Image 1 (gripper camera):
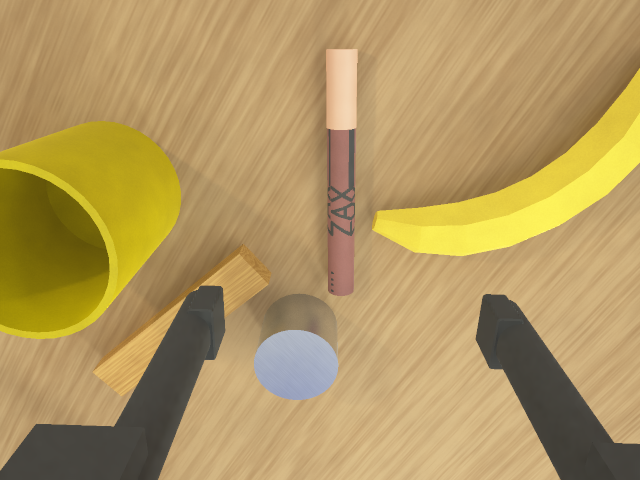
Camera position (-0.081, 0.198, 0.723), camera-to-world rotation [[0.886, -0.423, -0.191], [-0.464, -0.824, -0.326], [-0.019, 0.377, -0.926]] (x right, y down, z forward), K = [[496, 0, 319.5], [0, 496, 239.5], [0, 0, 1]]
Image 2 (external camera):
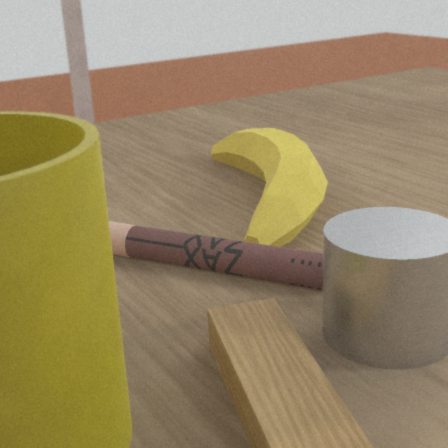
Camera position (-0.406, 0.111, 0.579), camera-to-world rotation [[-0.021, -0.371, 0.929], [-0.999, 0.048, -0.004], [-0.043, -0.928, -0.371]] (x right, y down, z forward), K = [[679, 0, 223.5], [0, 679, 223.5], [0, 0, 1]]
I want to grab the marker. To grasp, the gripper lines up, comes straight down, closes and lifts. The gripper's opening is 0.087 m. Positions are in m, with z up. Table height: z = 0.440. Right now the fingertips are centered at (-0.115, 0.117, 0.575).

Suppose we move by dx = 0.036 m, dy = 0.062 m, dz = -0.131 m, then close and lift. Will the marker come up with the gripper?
Yes

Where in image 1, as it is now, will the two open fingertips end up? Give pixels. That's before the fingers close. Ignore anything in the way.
(270, 68) and (433, 72)

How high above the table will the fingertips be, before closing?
0.004 m
